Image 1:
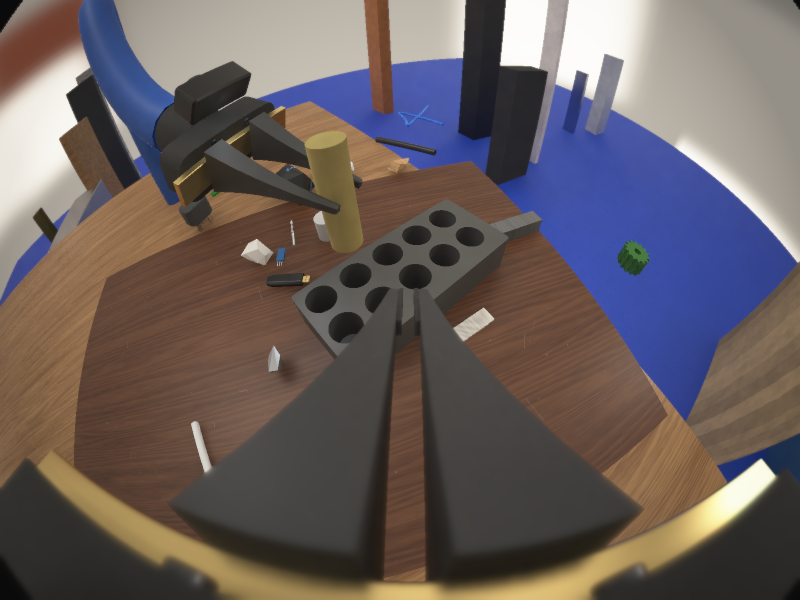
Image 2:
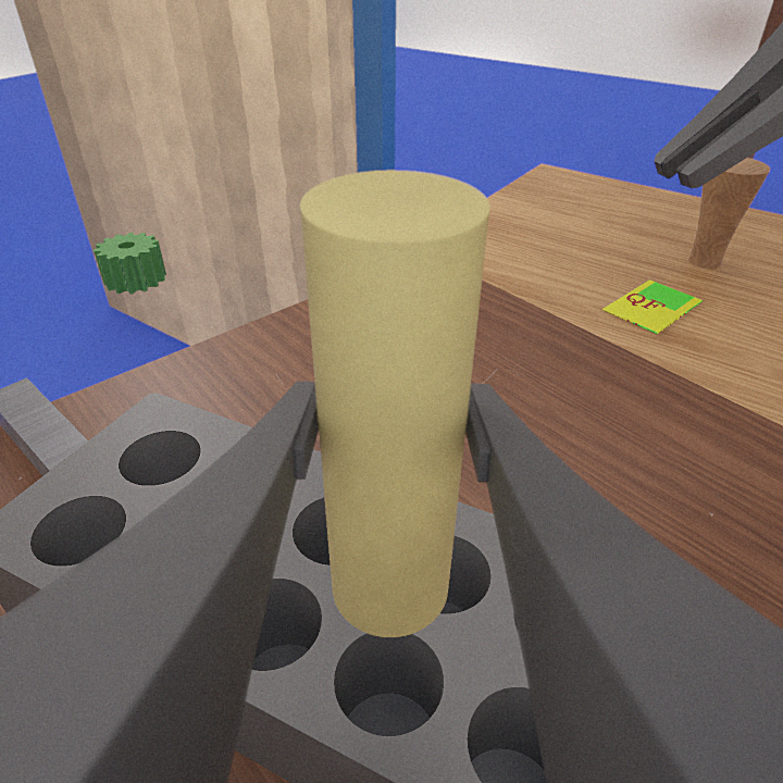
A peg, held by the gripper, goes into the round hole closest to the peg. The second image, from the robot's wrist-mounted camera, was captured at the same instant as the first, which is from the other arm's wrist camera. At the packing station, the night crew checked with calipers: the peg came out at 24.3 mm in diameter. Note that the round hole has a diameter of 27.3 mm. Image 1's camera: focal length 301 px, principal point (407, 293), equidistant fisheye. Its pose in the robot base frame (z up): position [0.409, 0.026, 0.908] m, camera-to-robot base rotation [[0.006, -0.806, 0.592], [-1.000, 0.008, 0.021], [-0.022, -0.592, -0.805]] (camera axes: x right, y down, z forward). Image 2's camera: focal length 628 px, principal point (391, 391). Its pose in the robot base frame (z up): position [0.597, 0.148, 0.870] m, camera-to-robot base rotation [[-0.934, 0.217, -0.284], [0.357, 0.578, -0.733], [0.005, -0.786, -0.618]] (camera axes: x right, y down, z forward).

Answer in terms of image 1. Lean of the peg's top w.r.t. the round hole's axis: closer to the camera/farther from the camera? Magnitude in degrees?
0 deg
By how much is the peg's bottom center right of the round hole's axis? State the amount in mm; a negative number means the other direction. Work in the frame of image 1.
-0.1
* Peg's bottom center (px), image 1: (347, 241)
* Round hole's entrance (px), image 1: (355, 275)
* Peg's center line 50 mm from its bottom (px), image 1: (334, 184)
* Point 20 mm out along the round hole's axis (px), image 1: (351, 259)
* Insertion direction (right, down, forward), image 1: [0.02, 0.59, 0.81]
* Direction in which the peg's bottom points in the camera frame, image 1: [0.02, 0.59, 0.81]
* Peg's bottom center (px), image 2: (390, 583)
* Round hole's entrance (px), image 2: (388, 678)
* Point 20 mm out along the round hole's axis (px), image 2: (389, 634)
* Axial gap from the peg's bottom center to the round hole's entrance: 39.6 mm
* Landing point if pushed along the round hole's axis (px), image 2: (389, 679)
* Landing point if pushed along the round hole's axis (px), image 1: (355, 275)
